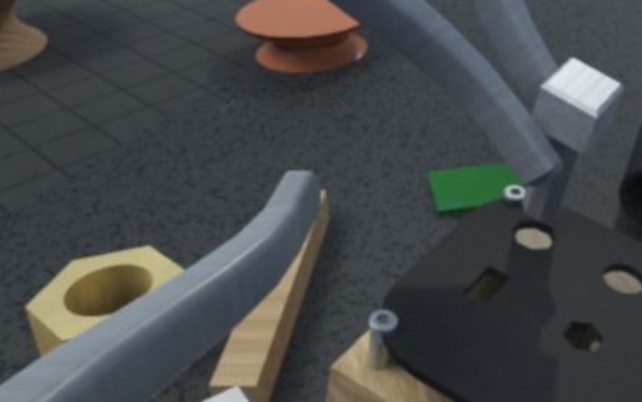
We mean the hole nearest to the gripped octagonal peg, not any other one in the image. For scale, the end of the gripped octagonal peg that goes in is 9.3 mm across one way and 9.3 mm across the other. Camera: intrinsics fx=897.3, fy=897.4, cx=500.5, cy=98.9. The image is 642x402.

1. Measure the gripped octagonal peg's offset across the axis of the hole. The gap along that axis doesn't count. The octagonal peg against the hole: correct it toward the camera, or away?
toward the camera
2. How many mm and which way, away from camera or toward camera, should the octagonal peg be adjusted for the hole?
5.9 mm toward the camera.
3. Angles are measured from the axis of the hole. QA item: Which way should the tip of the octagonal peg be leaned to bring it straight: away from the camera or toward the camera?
The tip should be leaned 9° toward the camera.
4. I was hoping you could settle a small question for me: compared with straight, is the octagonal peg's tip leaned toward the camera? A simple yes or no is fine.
No
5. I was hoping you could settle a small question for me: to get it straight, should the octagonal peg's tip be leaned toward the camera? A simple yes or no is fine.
Yes
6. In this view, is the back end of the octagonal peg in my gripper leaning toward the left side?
No
